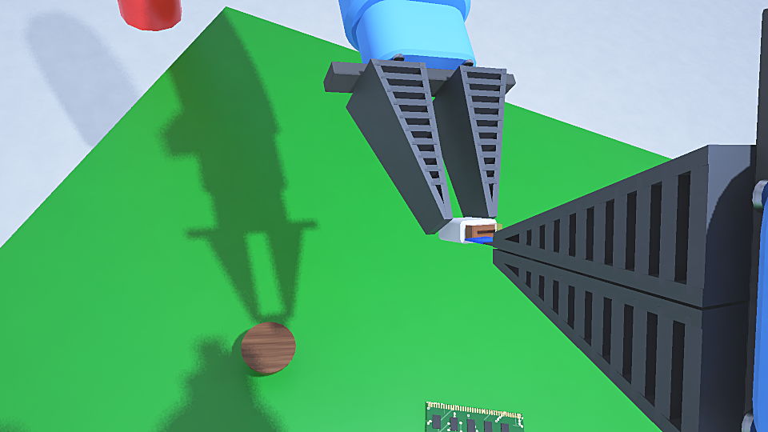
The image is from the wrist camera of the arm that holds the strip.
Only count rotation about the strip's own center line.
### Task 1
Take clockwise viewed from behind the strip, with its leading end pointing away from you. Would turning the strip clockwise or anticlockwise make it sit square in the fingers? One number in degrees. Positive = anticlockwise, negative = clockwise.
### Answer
-1.4
